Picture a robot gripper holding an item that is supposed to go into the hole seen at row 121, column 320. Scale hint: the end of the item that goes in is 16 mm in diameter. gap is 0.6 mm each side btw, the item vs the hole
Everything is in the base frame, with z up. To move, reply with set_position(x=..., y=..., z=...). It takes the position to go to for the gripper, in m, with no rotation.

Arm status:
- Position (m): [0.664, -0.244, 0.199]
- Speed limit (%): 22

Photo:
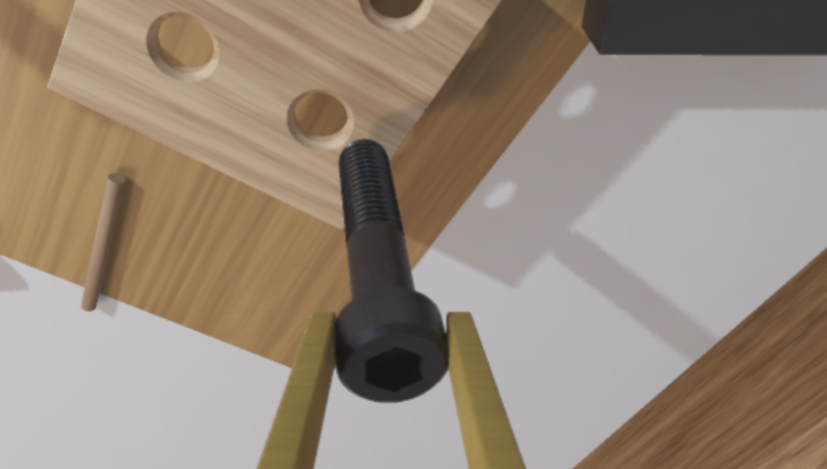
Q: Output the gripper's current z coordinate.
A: 0.199 m
